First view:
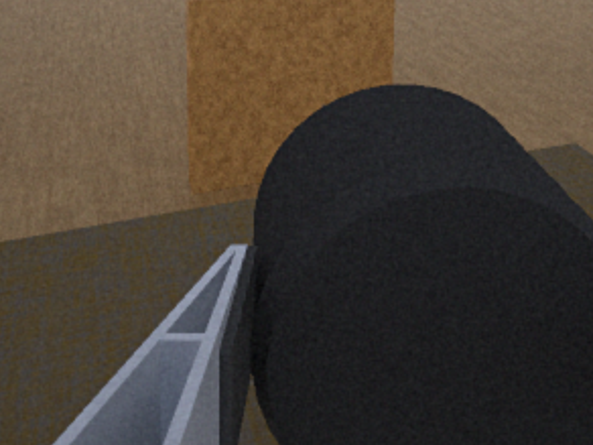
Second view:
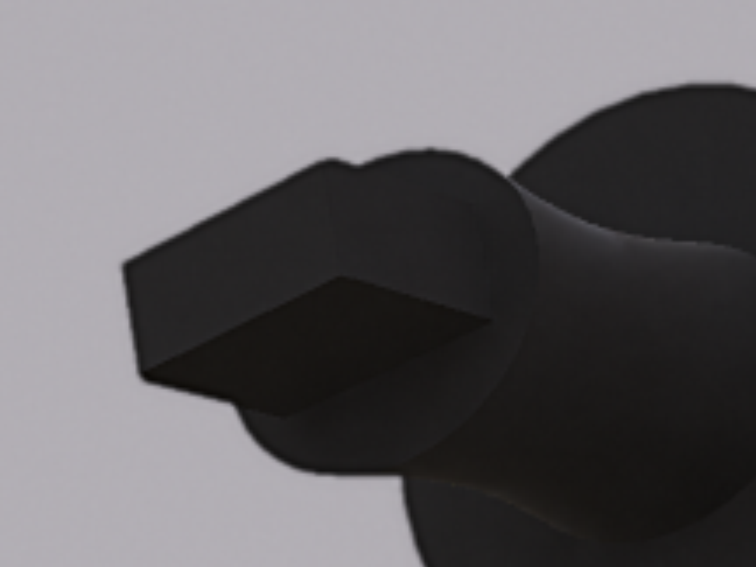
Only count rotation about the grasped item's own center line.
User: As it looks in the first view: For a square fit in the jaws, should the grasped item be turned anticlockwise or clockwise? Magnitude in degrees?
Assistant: anticlockwise, 5 degrees
